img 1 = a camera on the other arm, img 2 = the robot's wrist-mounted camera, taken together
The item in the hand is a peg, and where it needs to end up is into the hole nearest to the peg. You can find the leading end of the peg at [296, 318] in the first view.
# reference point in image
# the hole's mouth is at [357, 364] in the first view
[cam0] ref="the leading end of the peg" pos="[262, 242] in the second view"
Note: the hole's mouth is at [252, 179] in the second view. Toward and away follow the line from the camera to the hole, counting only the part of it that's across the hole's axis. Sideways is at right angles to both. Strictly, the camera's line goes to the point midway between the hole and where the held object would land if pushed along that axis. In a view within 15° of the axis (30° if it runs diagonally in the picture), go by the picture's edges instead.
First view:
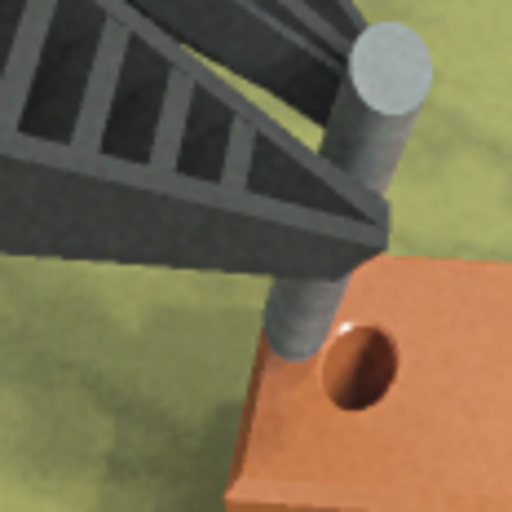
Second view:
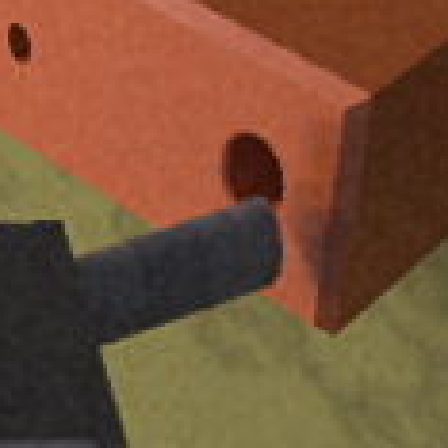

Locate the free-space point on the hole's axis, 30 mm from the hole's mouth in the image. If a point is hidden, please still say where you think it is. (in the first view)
[329, 151]
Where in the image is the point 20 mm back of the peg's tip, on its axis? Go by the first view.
[343, 194]
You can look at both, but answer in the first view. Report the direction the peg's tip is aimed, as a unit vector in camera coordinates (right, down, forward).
[-0.26, 0.51, 0.82]
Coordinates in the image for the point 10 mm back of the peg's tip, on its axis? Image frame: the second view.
[171, 273]
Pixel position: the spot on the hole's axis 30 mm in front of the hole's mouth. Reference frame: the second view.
[34, 341]
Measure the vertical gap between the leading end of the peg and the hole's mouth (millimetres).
5.3 mm
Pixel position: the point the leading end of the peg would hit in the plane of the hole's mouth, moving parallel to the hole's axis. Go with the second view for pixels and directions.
[297, 215]
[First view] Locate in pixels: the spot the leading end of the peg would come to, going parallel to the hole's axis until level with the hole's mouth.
[302, 351]
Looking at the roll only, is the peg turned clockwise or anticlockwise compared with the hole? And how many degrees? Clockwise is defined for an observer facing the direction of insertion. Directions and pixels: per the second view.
Anticlockwise, 3°
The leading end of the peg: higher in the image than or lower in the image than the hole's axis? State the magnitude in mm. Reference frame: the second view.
Lower, 5.4 mm
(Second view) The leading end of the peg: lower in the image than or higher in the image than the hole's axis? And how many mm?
Lower, 5.4 mm
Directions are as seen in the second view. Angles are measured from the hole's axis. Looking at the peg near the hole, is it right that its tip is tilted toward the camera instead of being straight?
Yes
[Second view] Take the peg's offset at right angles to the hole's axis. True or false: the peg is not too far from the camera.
True
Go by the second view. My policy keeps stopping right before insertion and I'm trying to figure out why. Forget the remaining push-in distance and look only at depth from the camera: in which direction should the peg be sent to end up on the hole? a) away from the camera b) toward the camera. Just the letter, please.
a
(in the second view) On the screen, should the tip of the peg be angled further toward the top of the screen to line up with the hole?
Yes
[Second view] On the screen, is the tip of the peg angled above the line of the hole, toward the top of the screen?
No
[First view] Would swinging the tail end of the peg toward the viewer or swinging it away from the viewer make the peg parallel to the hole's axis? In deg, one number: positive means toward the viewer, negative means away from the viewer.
-7
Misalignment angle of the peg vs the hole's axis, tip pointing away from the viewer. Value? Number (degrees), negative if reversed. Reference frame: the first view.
7
